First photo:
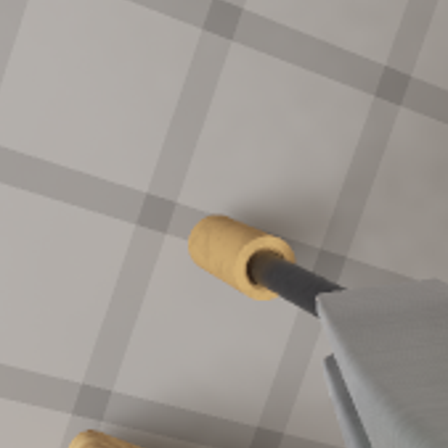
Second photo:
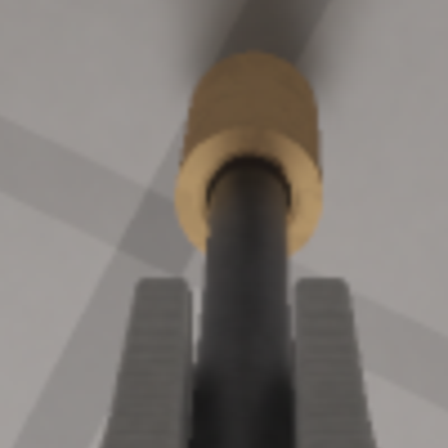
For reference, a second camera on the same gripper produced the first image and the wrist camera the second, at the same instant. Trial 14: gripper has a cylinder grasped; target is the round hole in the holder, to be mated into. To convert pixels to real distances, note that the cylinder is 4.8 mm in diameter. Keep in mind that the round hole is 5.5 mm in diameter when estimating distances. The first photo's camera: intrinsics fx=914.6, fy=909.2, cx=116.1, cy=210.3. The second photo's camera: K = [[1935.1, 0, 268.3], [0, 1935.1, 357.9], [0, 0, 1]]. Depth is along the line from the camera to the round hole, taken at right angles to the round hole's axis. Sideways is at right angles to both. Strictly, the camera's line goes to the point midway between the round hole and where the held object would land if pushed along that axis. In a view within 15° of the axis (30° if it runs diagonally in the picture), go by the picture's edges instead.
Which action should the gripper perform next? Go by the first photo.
It's lined up and straight, so guide it straight in.
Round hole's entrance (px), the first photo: x=265, y=268
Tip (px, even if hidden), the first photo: x=265, y=268
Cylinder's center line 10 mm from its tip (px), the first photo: x=298, y=285
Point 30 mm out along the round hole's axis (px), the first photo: x=379, y=326
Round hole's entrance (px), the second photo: x=249, y=198
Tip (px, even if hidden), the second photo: x=248, y=200
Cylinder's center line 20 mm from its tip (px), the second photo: x=245, y=315
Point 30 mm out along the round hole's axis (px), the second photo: x=238, y=389
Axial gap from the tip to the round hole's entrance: 0 mm
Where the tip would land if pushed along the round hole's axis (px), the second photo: x=249, y=199
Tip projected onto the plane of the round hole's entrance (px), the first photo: x=265, y=268
